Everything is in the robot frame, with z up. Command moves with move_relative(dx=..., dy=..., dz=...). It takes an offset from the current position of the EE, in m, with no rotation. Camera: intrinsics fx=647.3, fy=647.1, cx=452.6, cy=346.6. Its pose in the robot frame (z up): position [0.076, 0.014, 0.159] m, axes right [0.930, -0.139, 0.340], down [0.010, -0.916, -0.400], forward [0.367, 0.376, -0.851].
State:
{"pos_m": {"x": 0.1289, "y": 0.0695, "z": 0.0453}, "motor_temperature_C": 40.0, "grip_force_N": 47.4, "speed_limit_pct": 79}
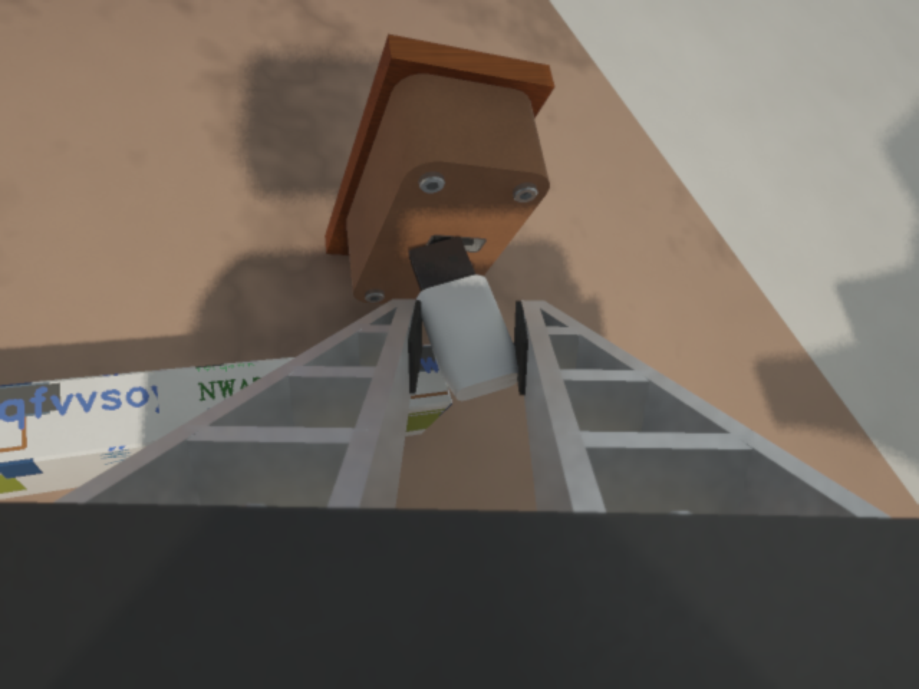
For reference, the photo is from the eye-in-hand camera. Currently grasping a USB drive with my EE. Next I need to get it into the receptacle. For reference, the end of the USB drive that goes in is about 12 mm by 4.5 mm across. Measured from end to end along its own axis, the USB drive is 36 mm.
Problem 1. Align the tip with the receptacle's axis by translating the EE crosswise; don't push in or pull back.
move_relative(dx=0.0059, dy=0.0000, dz=-0.0012)
